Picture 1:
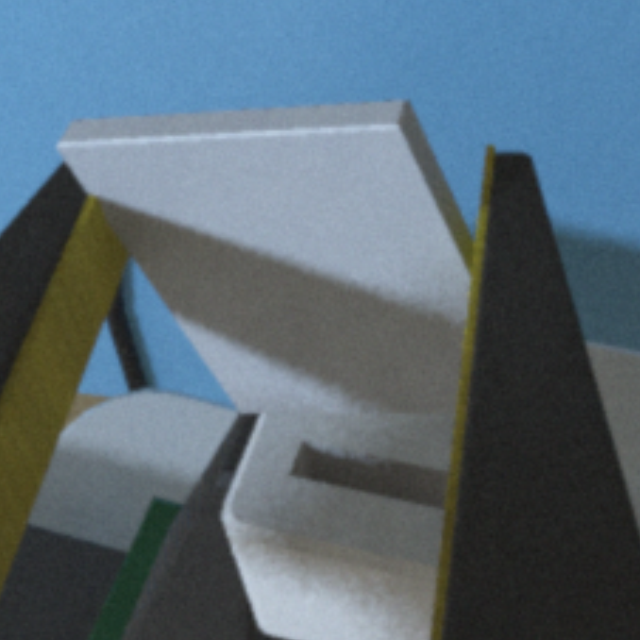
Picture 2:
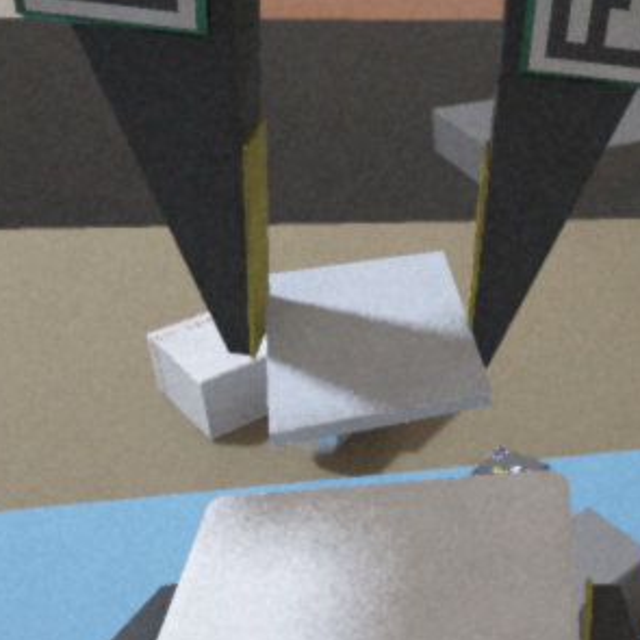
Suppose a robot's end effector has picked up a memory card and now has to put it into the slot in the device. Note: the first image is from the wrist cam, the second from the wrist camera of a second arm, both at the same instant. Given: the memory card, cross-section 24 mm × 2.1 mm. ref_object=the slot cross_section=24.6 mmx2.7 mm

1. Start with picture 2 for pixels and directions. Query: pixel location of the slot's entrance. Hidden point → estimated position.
x=397, y=520
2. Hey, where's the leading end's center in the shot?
x=386, y=419
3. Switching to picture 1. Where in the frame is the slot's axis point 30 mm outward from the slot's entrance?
x=408, y=279
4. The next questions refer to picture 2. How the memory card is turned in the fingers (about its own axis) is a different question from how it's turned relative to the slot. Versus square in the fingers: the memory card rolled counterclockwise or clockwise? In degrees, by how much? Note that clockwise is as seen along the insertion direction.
7° clockwise
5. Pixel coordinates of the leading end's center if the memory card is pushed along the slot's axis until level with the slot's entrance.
x=368, y=519
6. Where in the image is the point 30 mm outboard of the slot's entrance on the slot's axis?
x=424, y=332
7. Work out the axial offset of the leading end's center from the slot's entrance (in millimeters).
13.9
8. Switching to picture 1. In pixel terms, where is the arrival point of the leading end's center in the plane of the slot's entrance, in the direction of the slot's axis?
x=403, y=488
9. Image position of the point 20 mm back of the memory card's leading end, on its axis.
x=294, y=238
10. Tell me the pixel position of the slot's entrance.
x=436, y=488
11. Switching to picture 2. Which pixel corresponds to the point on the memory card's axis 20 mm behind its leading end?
x=366, y=317
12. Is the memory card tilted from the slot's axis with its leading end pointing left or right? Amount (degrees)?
14° right
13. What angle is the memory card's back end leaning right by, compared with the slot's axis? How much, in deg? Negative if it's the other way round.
-14
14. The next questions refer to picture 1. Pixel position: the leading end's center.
x=388, y=400
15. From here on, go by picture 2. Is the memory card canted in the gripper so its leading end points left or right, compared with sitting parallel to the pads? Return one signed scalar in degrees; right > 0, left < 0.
13
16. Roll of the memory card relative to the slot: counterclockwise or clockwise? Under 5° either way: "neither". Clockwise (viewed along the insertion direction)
neither
